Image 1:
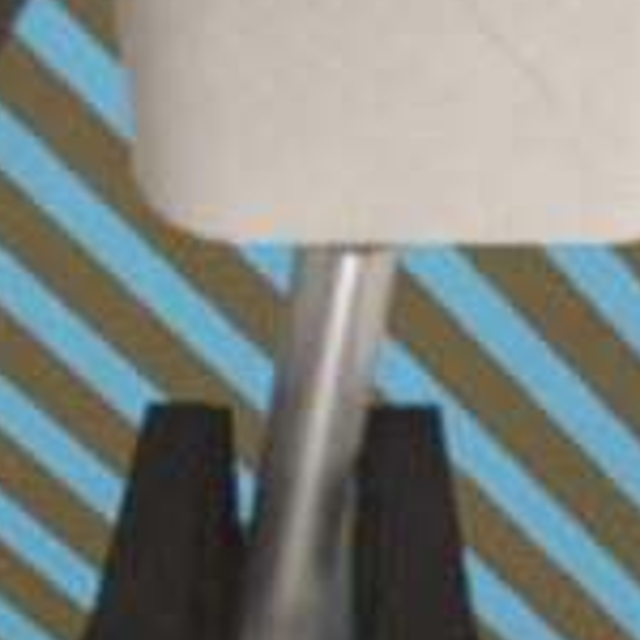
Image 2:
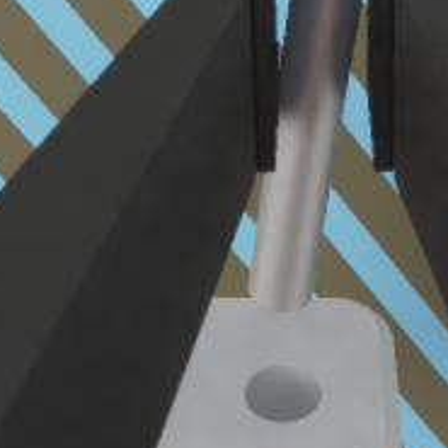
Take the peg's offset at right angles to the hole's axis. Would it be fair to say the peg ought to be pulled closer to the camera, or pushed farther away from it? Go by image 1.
pulled
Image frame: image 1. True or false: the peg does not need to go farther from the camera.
True
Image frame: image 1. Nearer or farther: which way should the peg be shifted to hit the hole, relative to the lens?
Nearer
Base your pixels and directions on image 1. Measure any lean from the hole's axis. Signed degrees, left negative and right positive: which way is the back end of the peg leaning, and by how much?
-8.8°
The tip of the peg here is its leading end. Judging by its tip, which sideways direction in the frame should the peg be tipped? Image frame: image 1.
Left
